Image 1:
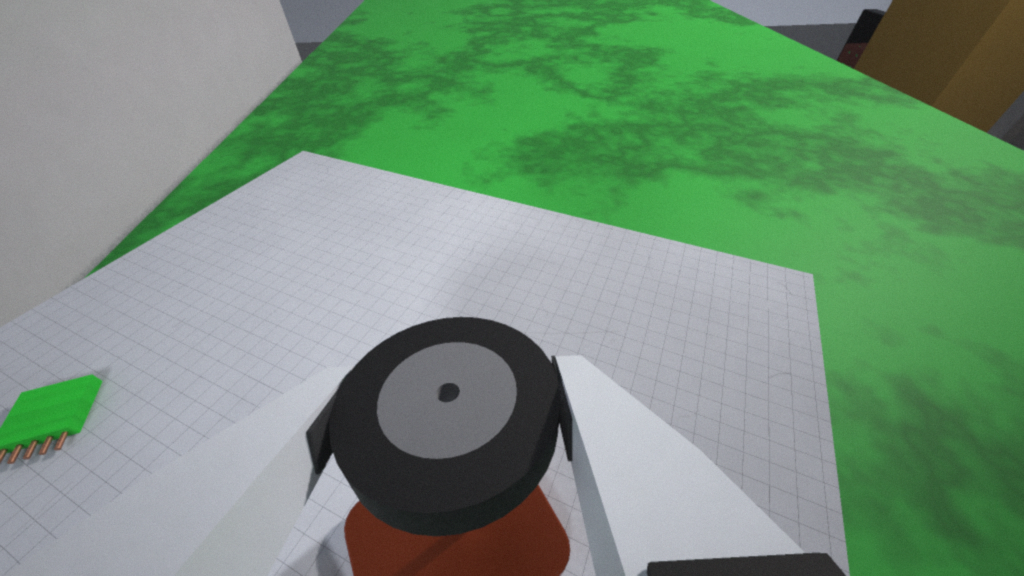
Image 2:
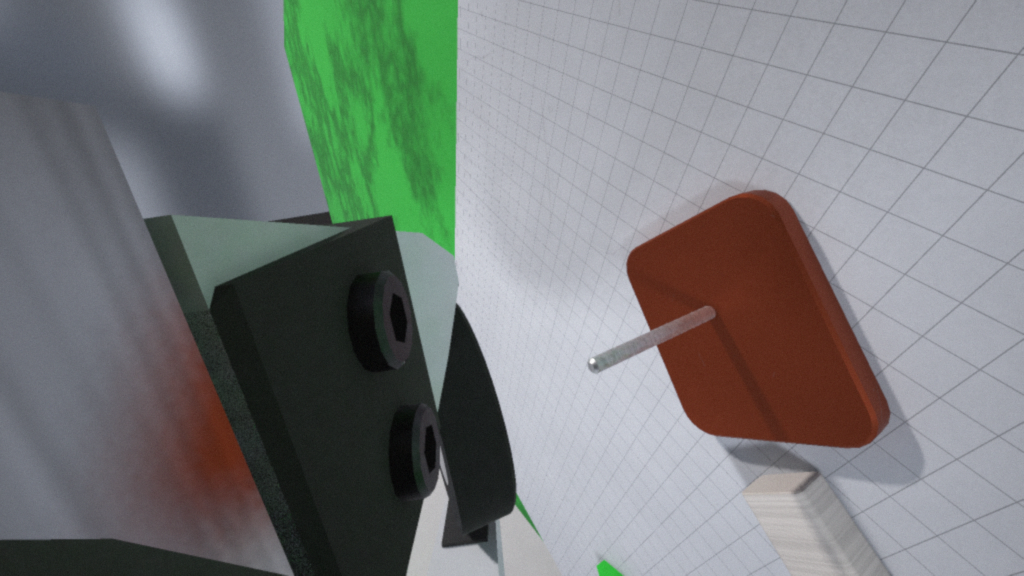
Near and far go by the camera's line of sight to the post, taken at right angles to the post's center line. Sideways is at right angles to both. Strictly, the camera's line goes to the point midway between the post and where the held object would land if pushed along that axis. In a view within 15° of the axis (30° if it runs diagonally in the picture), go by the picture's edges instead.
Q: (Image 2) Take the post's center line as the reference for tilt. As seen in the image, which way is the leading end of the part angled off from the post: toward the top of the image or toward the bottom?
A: bottom

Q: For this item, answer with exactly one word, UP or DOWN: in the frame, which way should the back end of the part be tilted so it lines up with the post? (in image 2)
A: DOWN

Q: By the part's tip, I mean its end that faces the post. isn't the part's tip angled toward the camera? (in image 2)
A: yes

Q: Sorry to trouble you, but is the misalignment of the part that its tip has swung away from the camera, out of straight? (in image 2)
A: No

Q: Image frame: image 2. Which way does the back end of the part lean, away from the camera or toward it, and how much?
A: Away from the camera, 7 degrees.

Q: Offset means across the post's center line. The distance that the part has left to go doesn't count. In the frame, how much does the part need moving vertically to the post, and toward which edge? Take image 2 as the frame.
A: 4.0 mm, toward the bottom edge

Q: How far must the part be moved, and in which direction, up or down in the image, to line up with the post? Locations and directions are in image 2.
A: 4.0 mm down
